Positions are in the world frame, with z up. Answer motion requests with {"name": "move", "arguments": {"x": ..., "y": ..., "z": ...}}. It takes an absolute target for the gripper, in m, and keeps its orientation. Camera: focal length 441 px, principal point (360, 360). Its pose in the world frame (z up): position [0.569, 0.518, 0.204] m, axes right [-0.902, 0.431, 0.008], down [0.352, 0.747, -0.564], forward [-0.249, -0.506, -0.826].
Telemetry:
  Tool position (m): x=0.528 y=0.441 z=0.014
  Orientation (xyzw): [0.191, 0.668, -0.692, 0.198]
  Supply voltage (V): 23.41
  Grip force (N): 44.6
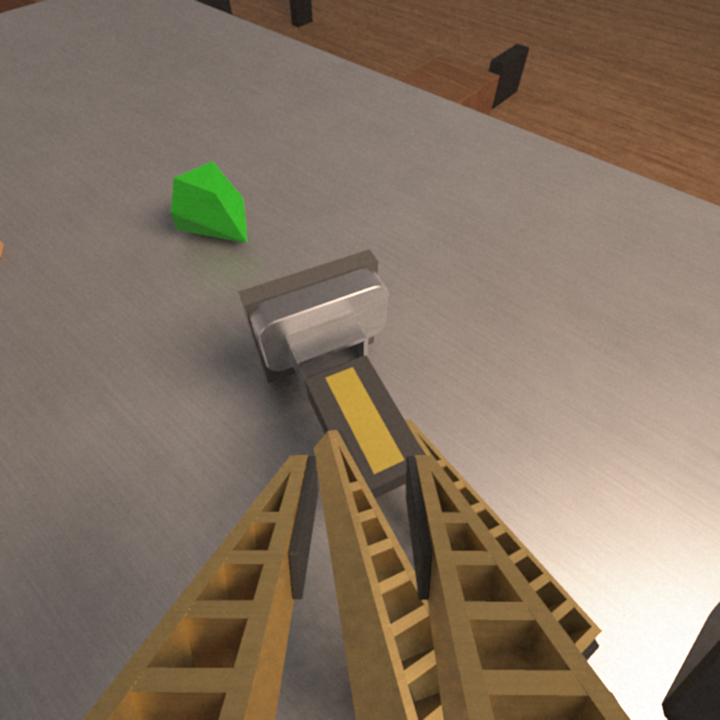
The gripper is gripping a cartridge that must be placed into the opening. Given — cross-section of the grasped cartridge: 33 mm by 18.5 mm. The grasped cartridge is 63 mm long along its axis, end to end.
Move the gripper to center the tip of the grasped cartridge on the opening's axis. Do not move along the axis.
{"name": "move", "arguments": {"x": 0.525, "y": 0.441, "z": 0.012}}
